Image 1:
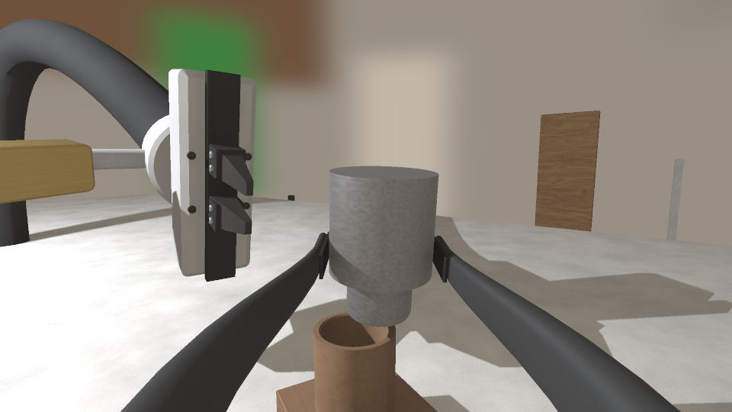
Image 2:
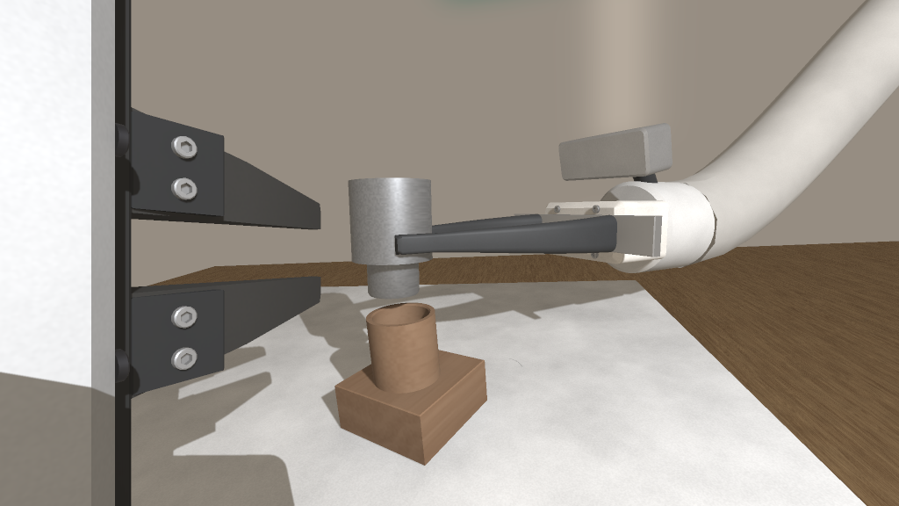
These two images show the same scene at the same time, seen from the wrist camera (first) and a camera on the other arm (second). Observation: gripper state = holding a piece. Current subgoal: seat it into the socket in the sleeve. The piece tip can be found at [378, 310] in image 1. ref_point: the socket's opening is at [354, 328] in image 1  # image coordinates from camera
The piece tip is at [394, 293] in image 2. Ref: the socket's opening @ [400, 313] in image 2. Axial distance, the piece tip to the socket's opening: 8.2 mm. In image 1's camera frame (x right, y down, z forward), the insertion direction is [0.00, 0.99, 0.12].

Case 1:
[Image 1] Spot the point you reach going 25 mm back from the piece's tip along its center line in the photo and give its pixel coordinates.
[380, 252]
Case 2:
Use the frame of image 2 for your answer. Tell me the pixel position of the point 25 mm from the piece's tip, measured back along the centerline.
[392, 245]
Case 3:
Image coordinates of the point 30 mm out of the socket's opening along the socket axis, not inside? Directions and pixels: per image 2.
[394, 254]
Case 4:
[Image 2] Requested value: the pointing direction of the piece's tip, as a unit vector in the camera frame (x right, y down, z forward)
[0.02, 0.99, 0.12]
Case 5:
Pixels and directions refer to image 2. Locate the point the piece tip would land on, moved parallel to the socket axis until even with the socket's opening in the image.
[395, 308]
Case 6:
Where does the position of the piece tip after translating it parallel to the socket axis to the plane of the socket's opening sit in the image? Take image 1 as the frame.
[378, 329]
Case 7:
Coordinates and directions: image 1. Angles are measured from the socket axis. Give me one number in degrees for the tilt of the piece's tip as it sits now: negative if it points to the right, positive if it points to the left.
+2°
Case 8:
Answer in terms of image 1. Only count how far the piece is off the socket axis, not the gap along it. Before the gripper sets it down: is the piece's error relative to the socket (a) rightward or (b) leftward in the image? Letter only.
a
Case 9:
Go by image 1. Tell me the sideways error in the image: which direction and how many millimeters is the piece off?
Right, 9.9 mm
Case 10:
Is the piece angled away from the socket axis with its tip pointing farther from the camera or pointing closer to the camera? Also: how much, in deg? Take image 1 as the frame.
5° farther
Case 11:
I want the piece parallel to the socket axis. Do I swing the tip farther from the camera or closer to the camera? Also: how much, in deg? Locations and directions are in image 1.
5° closer
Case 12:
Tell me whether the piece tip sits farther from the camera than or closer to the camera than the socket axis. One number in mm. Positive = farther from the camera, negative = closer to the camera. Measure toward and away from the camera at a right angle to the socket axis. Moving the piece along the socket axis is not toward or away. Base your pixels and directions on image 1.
-0.8
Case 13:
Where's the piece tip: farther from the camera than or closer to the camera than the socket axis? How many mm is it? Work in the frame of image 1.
0.8 mm closer
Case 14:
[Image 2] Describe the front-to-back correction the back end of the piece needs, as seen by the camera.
Leaning toward the camera
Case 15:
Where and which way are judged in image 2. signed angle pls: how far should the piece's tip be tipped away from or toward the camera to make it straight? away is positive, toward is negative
+3°
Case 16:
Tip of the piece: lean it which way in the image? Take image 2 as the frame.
Right
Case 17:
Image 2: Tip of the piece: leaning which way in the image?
Left
